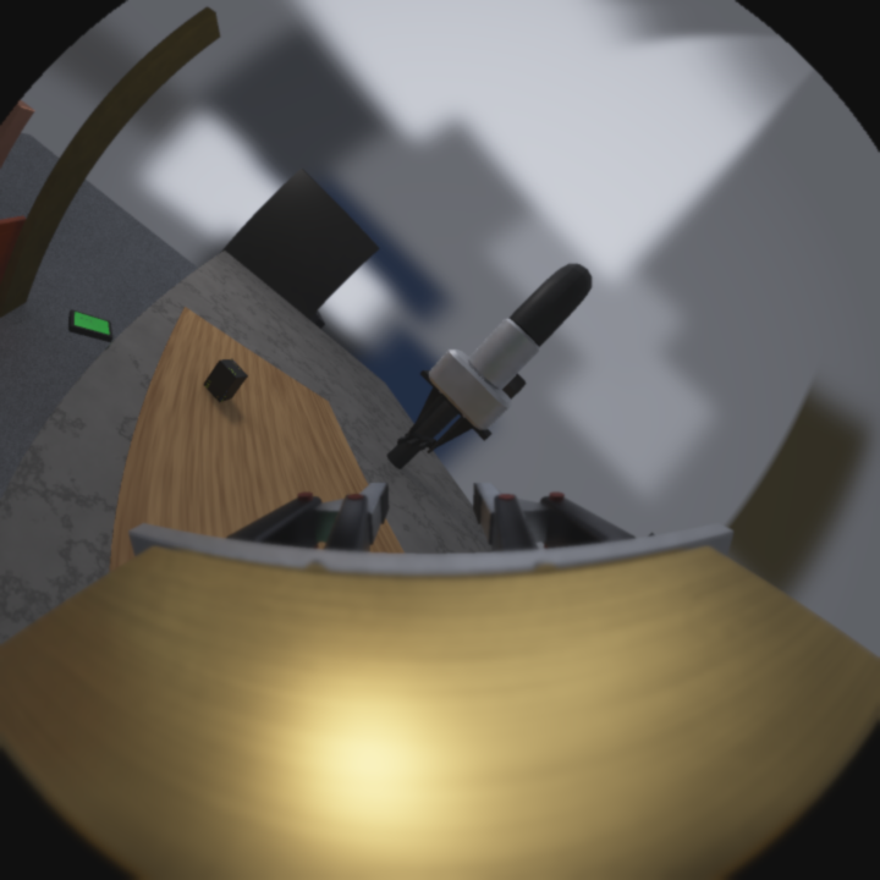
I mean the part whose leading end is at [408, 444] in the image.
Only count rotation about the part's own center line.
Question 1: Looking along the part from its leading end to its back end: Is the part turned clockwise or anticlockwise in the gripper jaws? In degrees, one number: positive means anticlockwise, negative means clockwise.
31.0
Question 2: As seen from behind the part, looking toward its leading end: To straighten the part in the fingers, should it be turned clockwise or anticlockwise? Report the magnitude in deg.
anticlockwise, 31.0 degrees
